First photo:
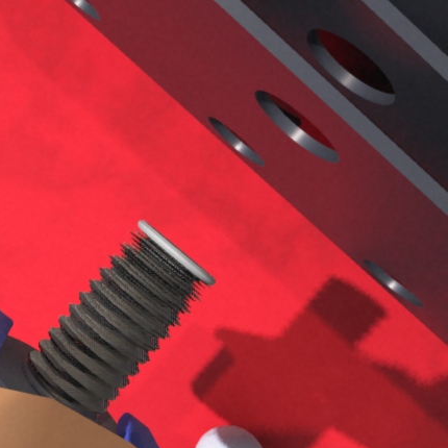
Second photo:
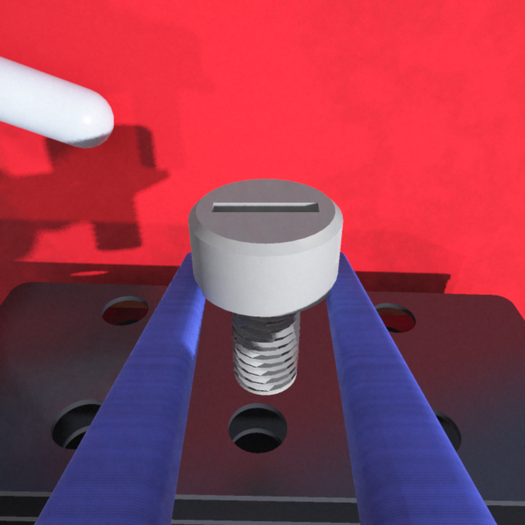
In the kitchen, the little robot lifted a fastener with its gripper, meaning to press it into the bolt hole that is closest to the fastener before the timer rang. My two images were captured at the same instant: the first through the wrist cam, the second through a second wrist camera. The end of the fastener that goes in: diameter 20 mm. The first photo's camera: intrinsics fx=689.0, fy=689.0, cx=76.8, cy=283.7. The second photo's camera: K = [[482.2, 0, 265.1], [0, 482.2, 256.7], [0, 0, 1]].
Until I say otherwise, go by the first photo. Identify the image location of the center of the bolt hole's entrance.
(296, 127)

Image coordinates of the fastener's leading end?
(179, 249)

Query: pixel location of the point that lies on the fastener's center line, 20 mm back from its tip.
(114, 326)

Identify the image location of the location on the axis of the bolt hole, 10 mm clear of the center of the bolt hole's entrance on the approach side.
(260, 166)

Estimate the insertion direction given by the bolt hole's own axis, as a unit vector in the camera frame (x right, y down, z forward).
[0.65, -0.74, -0.14]

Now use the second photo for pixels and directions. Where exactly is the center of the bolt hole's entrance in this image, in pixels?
(257, 427)

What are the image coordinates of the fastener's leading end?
(265, 371)

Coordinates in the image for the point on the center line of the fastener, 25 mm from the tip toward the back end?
(265, 309)

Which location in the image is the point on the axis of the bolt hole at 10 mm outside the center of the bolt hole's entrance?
(258, 408)

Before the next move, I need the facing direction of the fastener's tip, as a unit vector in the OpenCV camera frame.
[0.00, 0.84, 0.55]

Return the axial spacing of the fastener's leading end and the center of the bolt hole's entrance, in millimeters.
32.7

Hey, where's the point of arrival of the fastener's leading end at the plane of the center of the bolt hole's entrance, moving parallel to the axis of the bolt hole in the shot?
(262, 437)

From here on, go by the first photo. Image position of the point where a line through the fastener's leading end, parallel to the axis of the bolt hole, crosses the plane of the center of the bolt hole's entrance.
(296, 119)

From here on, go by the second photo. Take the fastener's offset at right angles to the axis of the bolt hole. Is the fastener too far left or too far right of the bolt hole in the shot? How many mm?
Right, 1.7 mm

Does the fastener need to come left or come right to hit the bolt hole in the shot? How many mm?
Left, 1.7 mm

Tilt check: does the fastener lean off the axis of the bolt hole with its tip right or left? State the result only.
Right

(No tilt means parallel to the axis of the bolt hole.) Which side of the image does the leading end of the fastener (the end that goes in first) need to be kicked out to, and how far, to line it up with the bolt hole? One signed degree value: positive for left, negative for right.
2°

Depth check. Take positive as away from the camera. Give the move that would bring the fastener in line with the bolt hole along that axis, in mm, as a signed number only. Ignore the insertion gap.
+4.3

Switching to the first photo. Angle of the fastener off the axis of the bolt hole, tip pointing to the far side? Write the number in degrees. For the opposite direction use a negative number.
-1

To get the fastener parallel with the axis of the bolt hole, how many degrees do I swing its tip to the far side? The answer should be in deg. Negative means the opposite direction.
1
